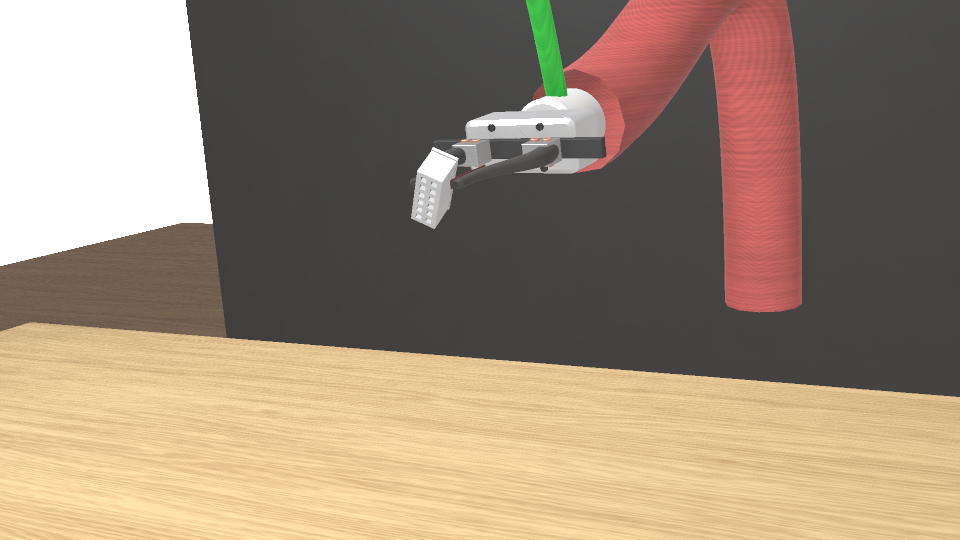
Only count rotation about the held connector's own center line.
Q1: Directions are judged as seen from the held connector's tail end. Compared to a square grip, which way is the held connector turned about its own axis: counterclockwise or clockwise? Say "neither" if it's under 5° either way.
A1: Counterclockwise
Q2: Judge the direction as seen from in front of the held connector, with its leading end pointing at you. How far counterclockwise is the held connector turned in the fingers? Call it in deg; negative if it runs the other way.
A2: -30.6
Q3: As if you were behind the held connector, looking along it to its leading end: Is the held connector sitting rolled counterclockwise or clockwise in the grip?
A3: Counterclockwise
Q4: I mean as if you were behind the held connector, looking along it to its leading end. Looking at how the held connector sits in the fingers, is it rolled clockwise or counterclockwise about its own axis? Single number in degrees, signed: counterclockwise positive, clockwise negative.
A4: 30.6
